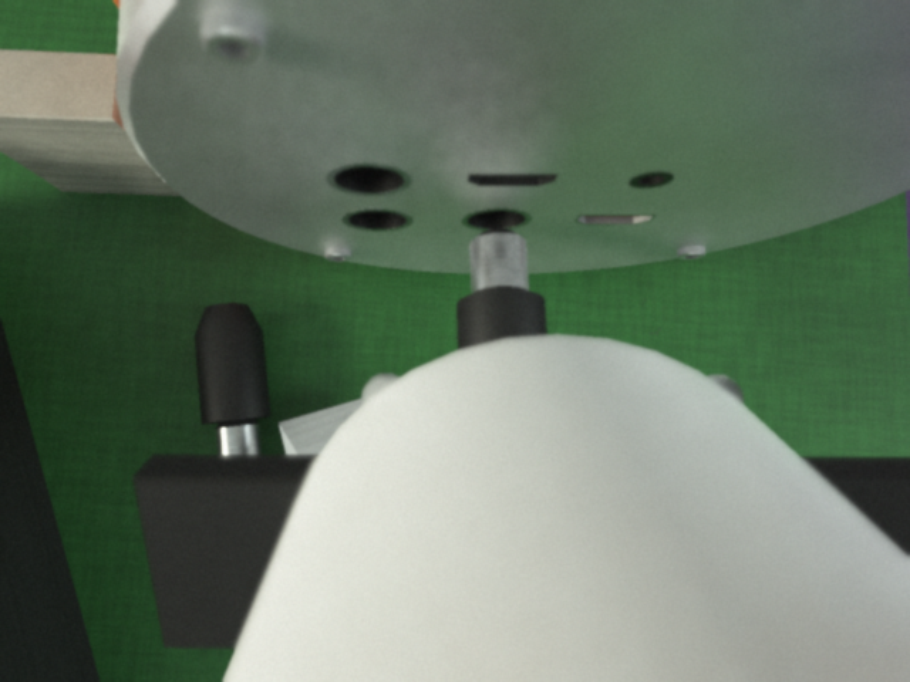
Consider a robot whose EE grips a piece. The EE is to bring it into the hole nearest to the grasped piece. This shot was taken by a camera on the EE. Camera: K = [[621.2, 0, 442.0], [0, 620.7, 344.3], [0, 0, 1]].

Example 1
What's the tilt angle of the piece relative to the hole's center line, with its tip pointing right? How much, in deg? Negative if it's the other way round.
-1
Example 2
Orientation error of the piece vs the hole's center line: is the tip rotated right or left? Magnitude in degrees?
1° left
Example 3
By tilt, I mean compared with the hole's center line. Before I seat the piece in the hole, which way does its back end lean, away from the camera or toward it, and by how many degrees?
Toward the camera, by 8 degrees.
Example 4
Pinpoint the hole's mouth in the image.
(496, 220)
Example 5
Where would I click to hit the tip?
(497, 236)
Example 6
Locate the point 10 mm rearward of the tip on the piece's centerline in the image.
(499, 284)
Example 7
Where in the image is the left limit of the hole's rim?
(467, 221)
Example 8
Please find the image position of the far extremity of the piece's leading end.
(497, 244)
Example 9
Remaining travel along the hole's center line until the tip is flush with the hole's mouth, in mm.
3.8 mm
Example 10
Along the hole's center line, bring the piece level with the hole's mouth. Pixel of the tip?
(496, 218)
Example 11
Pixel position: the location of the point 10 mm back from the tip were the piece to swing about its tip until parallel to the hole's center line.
(498, 286)
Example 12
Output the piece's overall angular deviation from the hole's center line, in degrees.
8
